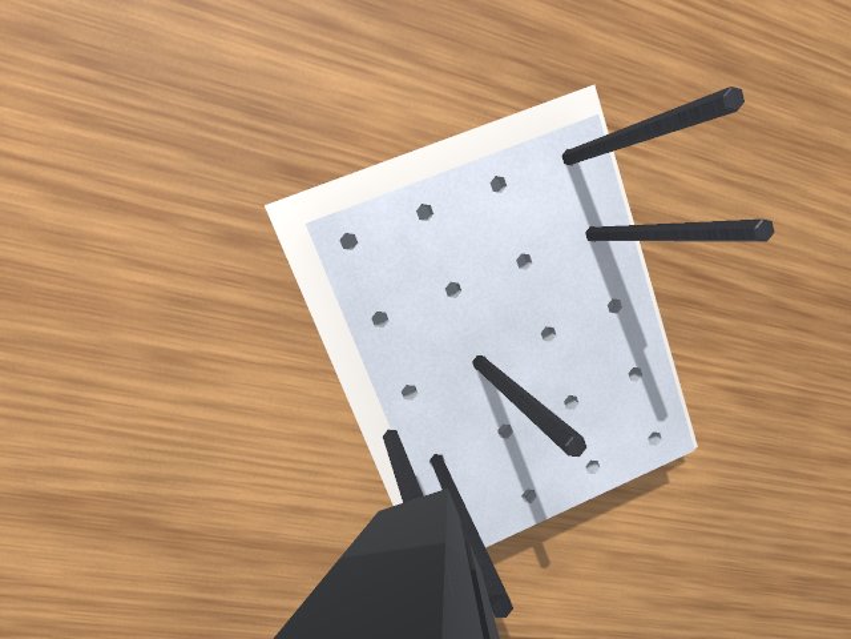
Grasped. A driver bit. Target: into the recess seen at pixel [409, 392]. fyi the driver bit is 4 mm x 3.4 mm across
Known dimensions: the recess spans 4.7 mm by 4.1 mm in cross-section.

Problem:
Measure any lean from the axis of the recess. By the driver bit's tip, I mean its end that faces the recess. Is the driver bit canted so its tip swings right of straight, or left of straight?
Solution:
Left
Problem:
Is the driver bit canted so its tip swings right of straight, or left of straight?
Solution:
Left
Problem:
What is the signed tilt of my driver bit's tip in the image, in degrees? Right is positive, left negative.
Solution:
-2°
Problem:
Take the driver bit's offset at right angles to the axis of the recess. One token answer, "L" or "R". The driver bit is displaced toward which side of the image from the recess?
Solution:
L
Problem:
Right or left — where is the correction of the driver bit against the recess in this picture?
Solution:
Right
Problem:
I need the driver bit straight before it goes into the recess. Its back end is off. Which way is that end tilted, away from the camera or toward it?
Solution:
Toward the camera.
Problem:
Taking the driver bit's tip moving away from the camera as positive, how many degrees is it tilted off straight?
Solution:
2°
